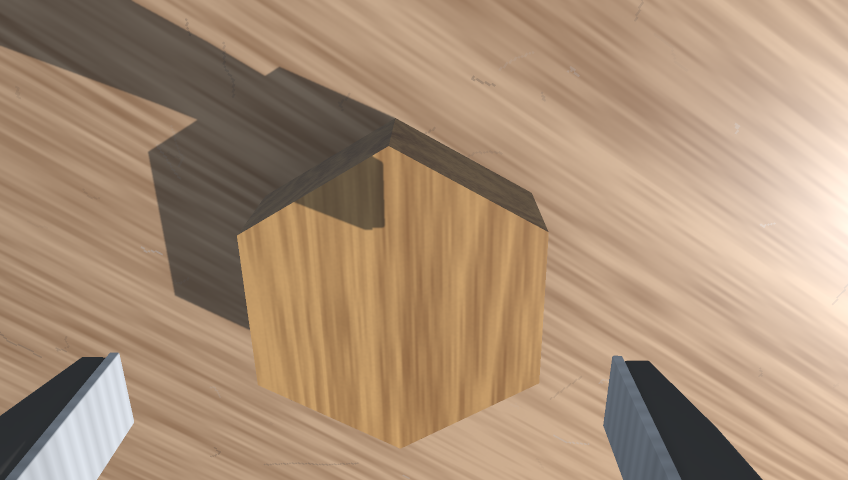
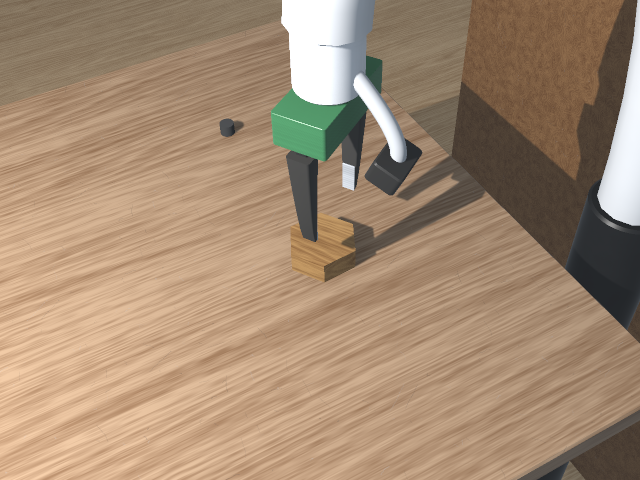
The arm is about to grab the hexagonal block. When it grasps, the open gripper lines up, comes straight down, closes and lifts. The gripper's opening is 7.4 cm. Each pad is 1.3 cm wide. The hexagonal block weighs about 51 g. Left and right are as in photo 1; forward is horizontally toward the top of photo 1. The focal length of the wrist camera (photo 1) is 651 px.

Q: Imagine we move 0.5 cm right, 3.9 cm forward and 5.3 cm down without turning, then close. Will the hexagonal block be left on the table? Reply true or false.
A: true

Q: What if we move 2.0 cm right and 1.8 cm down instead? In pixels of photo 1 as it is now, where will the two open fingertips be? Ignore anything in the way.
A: [283, 325] and [696, 327]

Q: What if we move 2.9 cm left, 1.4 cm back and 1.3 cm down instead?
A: [14, 407] and [421, 410]

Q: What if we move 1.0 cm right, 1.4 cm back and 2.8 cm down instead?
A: [246, 361] and [613, 363]
